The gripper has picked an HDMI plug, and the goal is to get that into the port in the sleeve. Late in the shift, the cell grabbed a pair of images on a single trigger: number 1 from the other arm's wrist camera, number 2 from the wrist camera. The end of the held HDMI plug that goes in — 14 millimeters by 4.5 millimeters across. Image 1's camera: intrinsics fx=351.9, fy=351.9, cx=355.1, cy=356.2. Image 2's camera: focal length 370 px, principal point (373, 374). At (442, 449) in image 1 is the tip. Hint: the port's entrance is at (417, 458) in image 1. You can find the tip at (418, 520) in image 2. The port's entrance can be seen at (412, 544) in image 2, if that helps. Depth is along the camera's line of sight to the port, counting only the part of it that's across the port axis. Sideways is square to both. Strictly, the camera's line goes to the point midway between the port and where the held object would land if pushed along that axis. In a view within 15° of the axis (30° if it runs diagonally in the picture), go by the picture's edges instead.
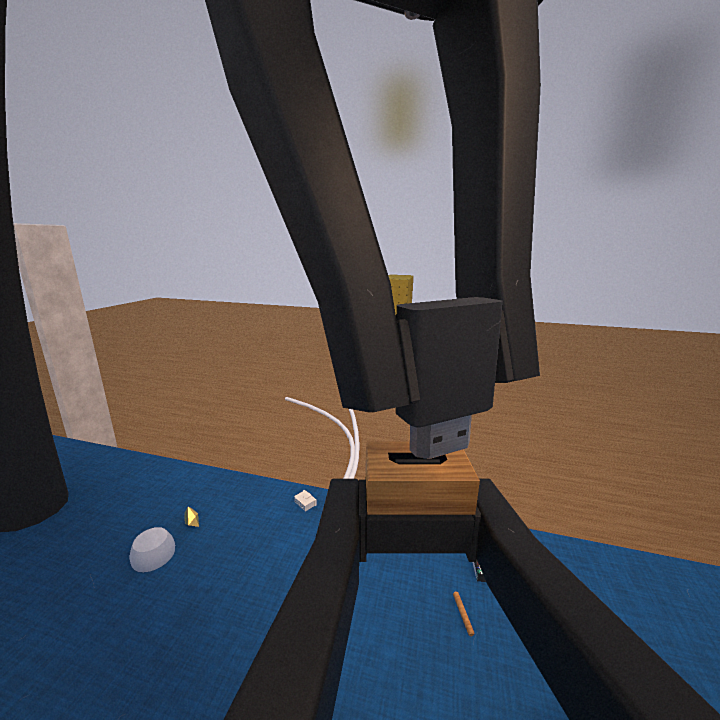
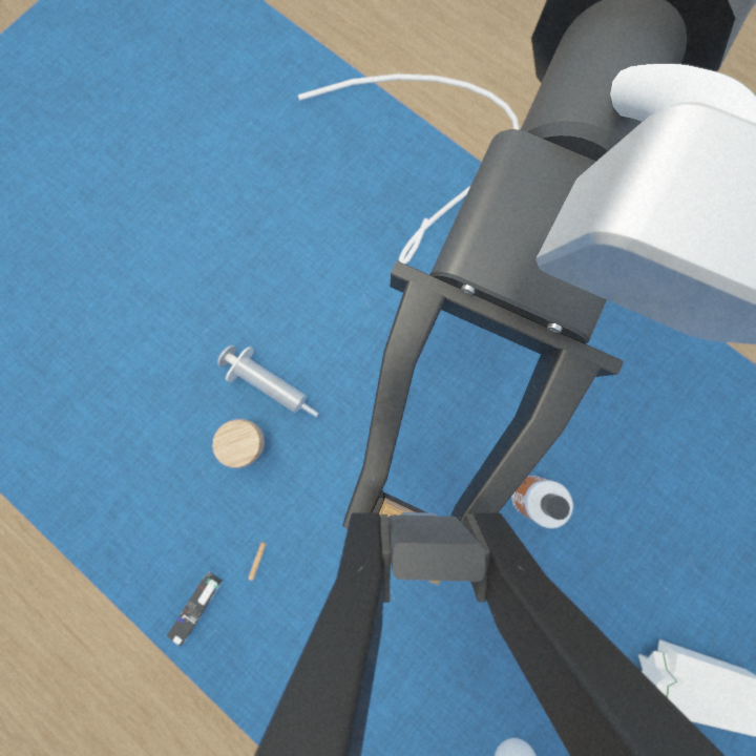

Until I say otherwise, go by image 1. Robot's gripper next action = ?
Turn the HDMI plug 22.9 degrees clockwise, as seen from its tail end. Move the HDMI plug 5.4 mm left and 8.3 mm to the far side. Then slide it straight in.
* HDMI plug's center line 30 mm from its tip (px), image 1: (449, 313)
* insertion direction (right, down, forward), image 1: [0.00, 0.95, 0.32]
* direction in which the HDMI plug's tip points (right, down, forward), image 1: [0.03, 0.96, 0.29]
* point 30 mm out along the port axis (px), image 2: (426, 583)
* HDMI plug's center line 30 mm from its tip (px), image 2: (437, 558)
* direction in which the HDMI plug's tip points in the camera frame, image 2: [-0.03, 0.10, 0.99]
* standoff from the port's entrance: 8.8 mm
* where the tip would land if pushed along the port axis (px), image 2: (414, 513)
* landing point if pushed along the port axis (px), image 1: (439, 482)
